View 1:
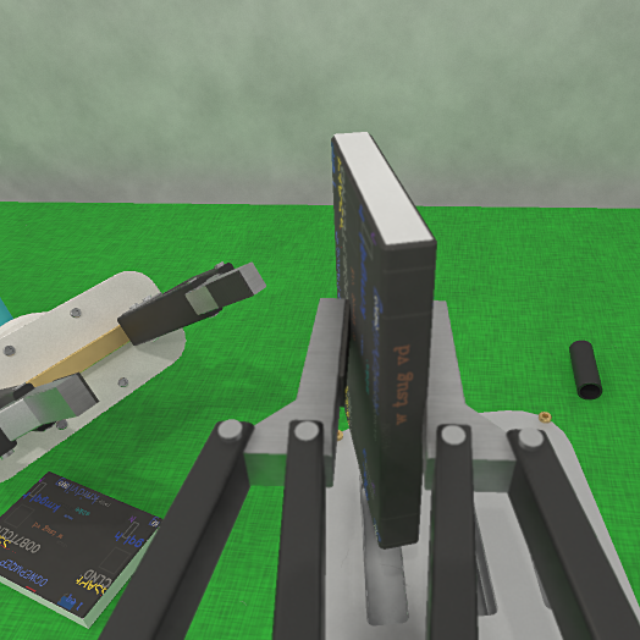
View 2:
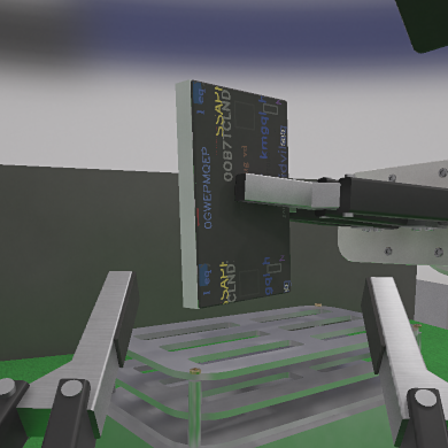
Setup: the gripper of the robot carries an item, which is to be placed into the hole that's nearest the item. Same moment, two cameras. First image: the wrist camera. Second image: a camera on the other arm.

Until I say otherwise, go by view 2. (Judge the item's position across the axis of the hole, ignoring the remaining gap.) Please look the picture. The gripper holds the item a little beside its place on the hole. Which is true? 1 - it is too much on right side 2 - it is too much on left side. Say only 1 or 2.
2
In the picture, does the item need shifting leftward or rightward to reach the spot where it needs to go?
It needs shifting rightward.
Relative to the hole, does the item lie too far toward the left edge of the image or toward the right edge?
It lies too far toward the left edge.
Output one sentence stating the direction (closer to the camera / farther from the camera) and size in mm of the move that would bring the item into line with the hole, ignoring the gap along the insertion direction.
Move it 3.4 mm farther from the camera.
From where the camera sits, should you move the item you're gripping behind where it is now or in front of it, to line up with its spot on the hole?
Behind
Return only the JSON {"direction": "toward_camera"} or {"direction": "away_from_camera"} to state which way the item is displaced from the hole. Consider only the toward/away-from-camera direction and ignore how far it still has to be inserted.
{"direction": "toward_camera"}
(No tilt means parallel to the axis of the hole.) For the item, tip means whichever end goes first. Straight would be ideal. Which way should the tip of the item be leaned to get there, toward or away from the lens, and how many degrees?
Away from the lens, 2°
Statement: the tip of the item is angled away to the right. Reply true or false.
true
